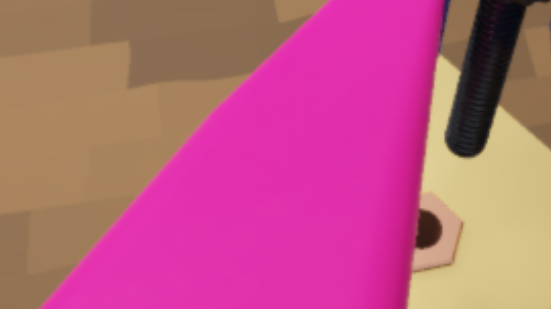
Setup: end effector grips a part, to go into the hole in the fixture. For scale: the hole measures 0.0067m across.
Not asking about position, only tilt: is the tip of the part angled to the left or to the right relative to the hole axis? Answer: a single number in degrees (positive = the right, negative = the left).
0
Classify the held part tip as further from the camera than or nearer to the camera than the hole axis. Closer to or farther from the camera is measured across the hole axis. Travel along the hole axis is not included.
Nearer
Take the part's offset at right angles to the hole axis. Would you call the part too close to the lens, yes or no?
Yes
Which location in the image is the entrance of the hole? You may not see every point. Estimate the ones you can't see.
(420, 228)
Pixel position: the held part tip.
(465, 141)
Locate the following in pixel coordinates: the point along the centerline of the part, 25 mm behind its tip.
(497, 21)
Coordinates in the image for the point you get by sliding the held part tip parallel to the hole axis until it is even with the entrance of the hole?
(436, 243)
